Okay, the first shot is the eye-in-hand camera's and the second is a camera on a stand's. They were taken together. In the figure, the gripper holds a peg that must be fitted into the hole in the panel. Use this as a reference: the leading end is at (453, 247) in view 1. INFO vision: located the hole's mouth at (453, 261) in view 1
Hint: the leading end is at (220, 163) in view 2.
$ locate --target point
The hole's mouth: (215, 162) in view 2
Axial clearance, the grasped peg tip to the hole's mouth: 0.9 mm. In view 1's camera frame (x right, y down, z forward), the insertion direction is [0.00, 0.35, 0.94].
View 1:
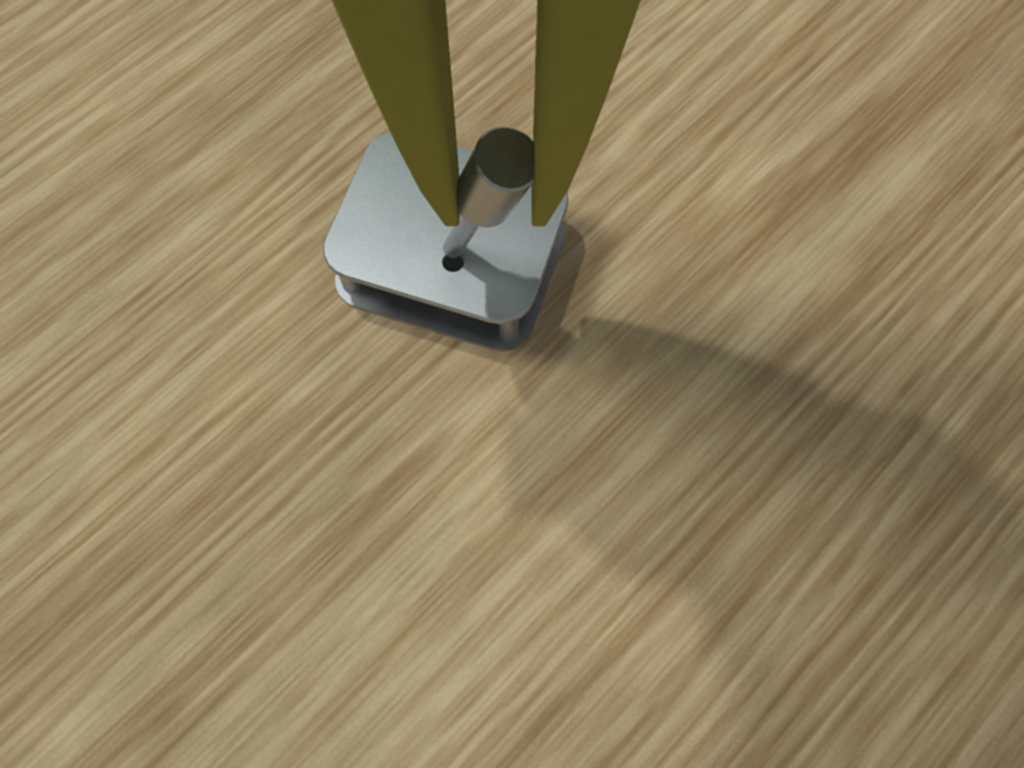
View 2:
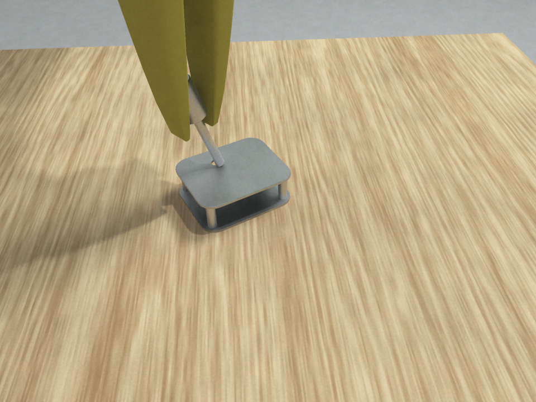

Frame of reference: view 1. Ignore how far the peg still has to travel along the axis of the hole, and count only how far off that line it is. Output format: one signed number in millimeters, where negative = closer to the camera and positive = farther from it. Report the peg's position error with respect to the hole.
3.4
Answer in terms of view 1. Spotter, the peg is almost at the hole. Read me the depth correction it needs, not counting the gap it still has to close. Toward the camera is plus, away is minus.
+3.4 mm
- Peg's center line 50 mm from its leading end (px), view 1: (502, 167)
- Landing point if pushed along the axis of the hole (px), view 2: (220, 164)
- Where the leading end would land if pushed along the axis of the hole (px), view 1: (453, 249)
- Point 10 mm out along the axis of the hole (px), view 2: (214, 147)
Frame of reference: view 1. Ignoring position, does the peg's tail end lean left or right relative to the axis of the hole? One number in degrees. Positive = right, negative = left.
13
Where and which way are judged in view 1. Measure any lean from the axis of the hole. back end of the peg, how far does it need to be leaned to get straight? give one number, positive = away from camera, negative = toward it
+12°
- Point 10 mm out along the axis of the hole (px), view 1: (450, 241)
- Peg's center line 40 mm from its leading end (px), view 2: (190, 105)
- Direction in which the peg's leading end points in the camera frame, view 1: [-0.25, 0.17, 0.95]
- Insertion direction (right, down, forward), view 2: [0.00, 0.73, 0.68]
